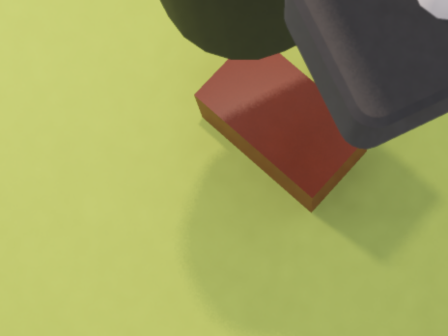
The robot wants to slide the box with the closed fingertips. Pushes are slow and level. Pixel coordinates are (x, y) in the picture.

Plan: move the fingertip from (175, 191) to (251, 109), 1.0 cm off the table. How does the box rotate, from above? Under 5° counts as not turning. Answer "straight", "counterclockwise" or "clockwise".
clockwise
